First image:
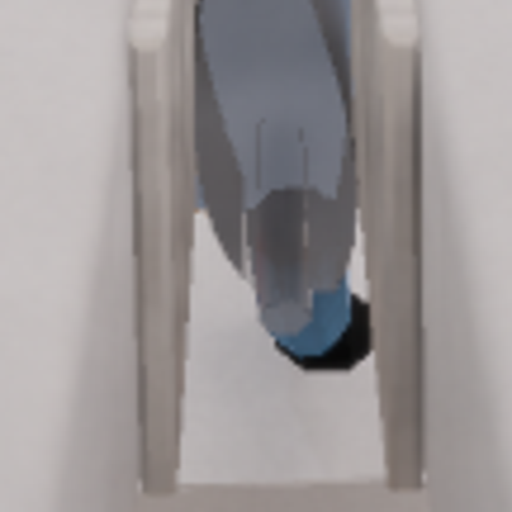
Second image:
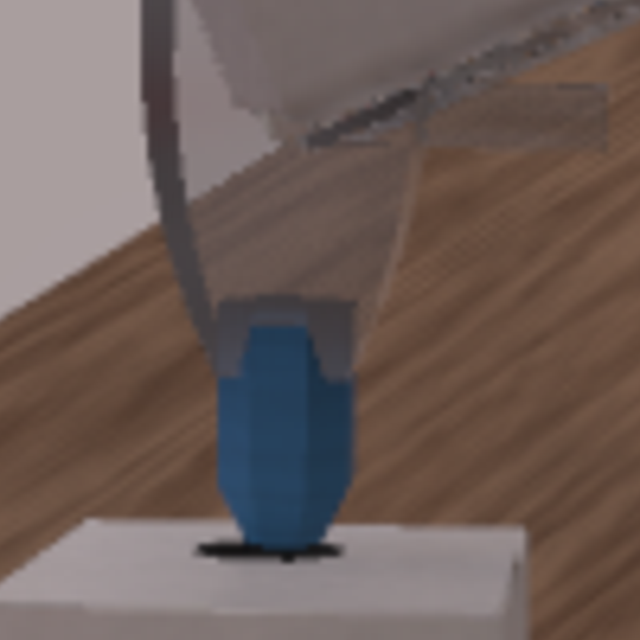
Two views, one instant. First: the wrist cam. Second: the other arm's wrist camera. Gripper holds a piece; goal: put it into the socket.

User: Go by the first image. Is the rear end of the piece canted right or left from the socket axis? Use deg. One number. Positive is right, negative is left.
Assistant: -3
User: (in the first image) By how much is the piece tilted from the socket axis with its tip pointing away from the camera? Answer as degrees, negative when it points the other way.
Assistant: 1
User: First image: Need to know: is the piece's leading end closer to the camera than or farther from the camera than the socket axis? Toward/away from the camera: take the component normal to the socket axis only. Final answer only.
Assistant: Closer
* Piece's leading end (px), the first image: (309, 333)
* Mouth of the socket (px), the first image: (327, 329)
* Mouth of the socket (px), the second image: (269, 550)
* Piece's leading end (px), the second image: (284, 539)
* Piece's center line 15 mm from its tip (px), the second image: (289, 193)
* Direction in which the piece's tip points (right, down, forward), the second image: [-0.01, 0.98, 0.18]
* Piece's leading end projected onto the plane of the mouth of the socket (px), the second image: (284, 554)
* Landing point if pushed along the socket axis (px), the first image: (309, 340)
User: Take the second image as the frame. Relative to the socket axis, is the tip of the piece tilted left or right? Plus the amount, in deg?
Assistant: Left, 1°
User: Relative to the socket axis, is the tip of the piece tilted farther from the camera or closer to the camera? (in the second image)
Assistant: Farther
